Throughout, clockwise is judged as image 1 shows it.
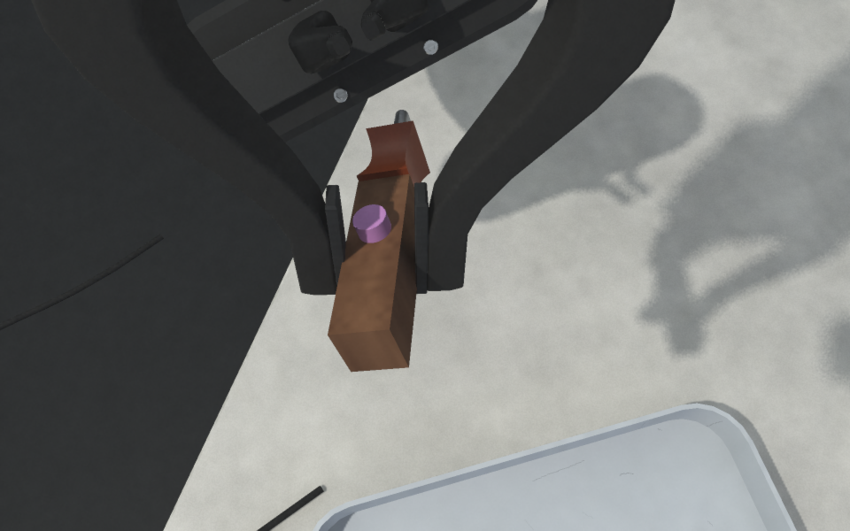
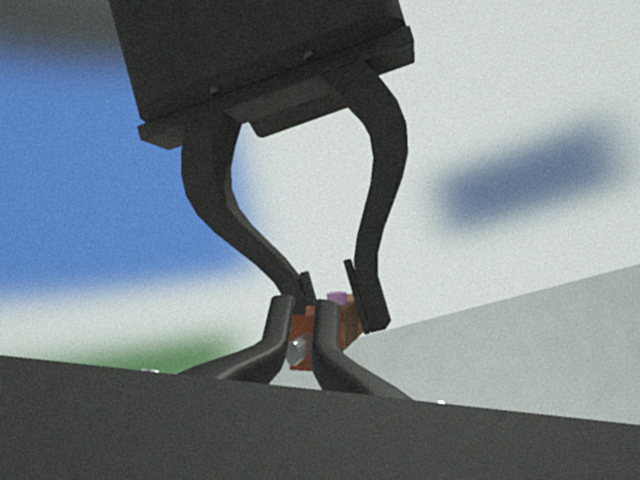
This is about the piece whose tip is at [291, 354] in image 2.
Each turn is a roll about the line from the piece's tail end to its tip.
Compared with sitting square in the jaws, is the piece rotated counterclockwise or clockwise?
counterclockwise
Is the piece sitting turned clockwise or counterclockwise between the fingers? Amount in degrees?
15° counterclockwise
